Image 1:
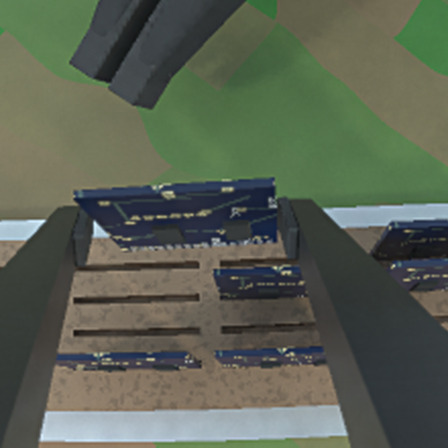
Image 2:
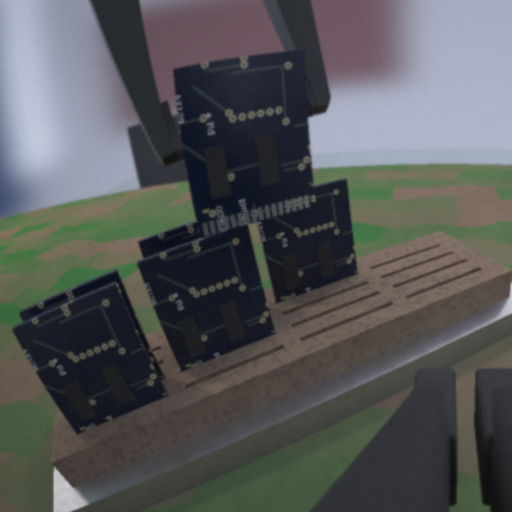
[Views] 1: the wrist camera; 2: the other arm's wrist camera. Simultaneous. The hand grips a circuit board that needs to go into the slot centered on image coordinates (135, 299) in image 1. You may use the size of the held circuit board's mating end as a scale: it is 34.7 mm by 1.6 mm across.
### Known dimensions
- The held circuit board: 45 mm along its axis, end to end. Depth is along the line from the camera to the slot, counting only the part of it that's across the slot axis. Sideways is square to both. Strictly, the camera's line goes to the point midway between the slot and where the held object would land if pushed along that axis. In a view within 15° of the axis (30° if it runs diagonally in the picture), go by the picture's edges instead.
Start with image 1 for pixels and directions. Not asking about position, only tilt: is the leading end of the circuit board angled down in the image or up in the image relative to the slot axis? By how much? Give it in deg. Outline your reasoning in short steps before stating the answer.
Leading end at (200,244)
30 mm back along its center line: (183,210)
If it were straight, that would be at (188,211)
The difference has a component of 0.7 px up in the image
At about 5.19 px/mm, that's 0.7 / 5.19 = 0.1 mm
Its tail end leans asin(0.1 / 30) = 0° that way
=> 0 degrees
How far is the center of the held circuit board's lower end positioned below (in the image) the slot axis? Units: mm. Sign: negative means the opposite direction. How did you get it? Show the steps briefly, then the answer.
Leading end at (200,244), slot at (135,299)
Gap along the axis ≈ 41.1 mm
Pushed straight in, it lands at (211,275)
Its miss has a component of 23.8 px up in the image
Scale that way ≈ 3.6 px/mm
Offset = 23.8 / 3.6 = 6.6 mm
=> -6.6
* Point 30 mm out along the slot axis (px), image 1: (116,281)
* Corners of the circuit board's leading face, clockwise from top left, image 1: (124,244), (277,236), (278,243), (124,251)
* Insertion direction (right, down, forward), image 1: [0.07, 0.26, 0.96]
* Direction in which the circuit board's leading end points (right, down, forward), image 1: [0.10, 0.27, 0.96]
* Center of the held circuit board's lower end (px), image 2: (259,220)
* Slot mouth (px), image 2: (336,308)
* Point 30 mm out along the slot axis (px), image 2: (323,229)
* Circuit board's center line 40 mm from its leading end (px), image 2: (241,76)
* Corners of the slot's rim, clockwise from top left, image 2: (289,324), (378,290), (381,293), (291,327)
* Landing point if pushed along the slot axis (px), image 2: (287,338)
